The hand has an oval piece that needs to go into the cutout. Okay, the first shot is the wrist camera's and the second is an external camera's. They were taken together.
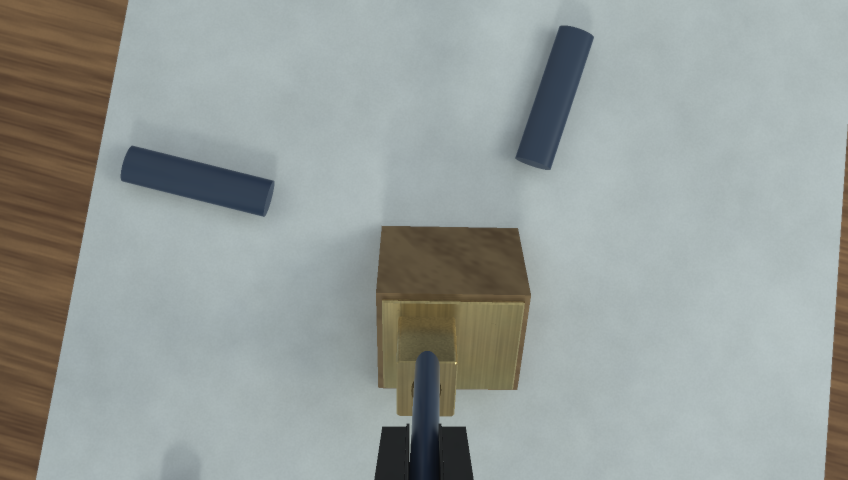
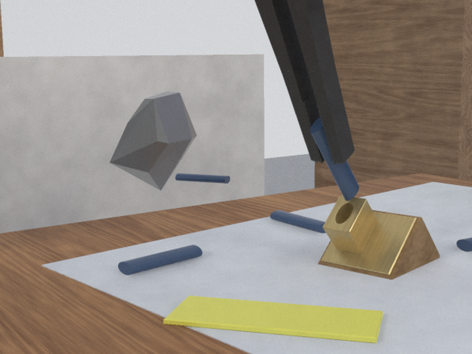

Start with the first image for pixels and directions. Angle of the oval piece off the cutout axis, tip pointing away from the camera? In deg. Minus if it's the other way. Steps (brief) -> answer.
If it were straight, the oval piece would be seen about 46° from end-on
It's seen about 42° from end-on
Its back end leans 46 - 42 = 4° closer to the camera, so its tip points farther from the camera
Answer: 4
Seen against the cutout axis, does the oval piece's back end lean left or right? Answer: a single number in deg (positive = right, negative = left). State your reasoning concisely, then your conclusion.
Tip at (427, 368)
30 mm back along its center line: (424, 445)
If it were straight, that would be at (427, 450)
The difference has a component of 2.9 px left
At about 3.75 px/mm, that's 2.9 / 3.75 = 0.8 mm
Its back end leans asin(0.8 / 30) = 2° that way, so its tip points right
Answer: -2
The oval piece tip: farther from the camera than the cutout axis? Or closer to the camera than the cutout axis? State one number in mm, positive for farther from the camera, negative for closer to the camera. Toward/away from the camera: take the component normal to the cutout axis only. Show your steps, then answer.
The first image: tip at (427, 368), cutout at (426, 390)
The second image: tip at (351, 192), cutout at (344, 213)
Let g be the gap along the axis, d the offset away from the first image's camera, and s the offset to the right in the first image
s ≈ 0.4 mm
In the first image it looks -6.5 mm out along the axis: 0.74 g + 0.67 d = -6.5
In the second image it looks 8.5 mm out along the axis: 0.71 g - 0.48 d - 0.52 s = 8.5
Solving: g = 3.3 mm, d = -13.3 mm
Answer: -13.3
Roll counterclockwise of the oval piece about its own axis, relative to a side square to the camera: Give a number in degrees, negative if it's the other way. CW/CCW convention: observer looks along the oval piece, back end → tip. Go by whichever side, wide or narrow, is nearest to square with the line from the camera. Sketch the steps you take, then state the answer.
Across its tip, its midline runs from (414, 368) to (439, 368)
Square to the camera, that would run from (414, 368) to (439, 369)
So it's rolled about 1° counterclockwise
Answer: 1
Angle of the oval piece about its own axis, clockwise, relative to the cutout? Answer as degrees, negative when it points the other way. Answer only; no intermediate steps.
-1
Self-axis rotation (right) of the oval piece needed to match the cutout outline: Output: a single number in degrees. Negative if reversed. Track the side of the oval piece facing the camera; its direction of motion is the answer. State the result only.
1
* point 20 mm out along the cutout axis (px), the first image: (426, 442)
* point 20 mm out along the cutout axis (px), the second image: (331, 191)
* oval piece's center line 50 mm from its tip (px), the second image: (320, 130)
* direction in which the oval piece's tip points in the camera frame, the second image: [0.43, 0.70, 0.57]
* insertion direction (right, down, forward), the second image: [0.45, 0.64, 0.62]
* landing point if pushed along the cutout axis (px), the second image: (353, 195)
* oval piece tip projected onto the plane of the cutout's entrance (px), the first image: (427, 360)
